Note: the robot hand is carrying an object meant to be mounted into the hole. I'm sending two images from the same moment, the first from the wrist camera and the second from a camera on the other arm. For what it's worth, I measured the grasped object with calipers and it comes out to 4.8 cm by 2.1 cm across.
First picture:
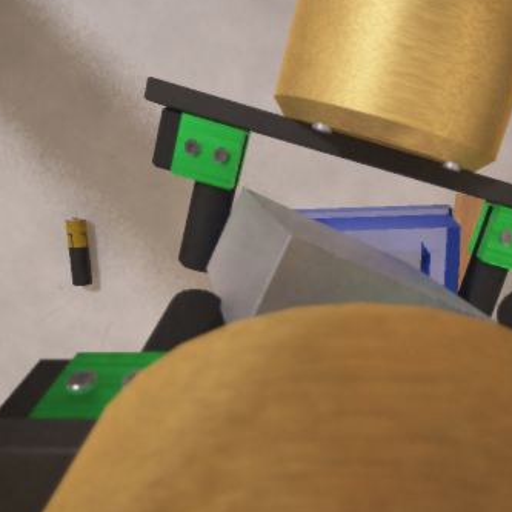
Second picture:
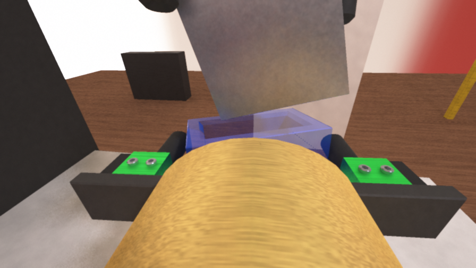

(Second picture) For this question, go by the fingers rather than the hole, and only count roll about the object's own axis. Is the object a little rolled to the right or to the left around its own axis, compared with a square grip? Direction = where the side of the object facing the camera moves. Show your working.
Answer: Across its leading end, its midline runs from (228, 111) to (343, 85)
Square in the fingers, that would run from (227, 120) to (329, 79)
So it's rolled about 29° to the left
Answer: left
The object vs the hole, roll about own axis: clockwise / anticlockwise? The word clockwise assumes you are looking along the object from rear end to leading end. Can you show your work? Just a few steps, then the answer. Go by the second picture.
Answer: Across its leading end, its midline runs from (228, 111) to (343, 85)
Matched to the hole, that would run from (227, 120) to (329, 79)
So it's rolled about 29° clockwise
Answer: clockwise
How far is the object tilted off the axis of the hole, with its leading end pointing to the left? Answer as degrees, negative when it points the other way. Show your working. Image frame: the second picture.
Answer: Leading end at (279, 99)
30 mm back along its center line: (260, 21)
If it were straight, that would be at (282, 17)
The difference has a component of 22.0 px to the left
At about 2.82 px/mm, that's 22.0 / 2.82 = 7.8 mm
Its rear end leans asin(7.8 / 30) = 15° that way, so its leading end points to the right
Answer: -15
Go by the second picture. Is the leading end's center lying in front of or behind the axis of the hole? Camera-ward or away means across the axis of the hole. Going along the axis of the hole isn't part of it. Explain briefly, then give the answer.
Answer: The second picture: leading end at (279, 99), hole at (252, 122)
The first picture: leading end at (312, 265), hole at (344, 296)
Let g be the gap along the axis, d the offset away from the second picture's camera, and s the offset to the right in the second picture
s ≈ 12.6 mm
In the second picture it looks 9.5 mm out along the axis: 0.95 g + 0.33 d - 0.02 s = 9.5
In the first picture it looks -9.0 mm out along the axis: 0.36 g + 0.83 d - 0.42 s = -9.0
Solving: g = 13.9 mm, d = -10.5 mm
Answer: in front
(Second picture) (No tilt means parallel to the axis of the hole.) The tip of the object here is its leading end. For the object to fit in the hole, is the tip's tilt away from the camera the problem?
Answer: Yes
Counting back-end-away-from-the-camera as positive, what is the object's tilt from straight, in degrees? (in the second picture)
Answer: -5 degrees
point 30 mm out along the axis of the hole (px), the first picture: (350, 342)
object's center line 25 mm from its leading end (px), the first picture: (345, 299)
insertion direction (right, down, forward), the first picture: [-0.02, -0.37, 0.93]
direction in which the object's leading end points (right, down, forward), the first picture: [-0.30, -0.36, 0.89]
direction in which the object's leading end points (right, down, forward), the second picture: [0.31, 0.85, 0.41]
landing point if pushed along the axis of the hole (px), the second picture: (278, 130)
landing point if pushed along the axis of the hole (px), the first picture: (312, 249)
